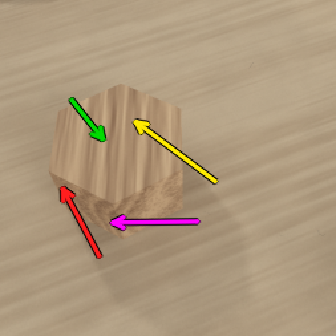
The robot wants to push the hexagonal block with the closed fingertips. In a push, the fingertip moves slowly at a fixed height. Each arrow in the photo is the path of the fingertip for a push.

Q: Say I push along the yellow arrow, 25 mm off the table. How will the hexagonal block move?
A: It slides, and turns counterclockwise by about 25° (seen from above).
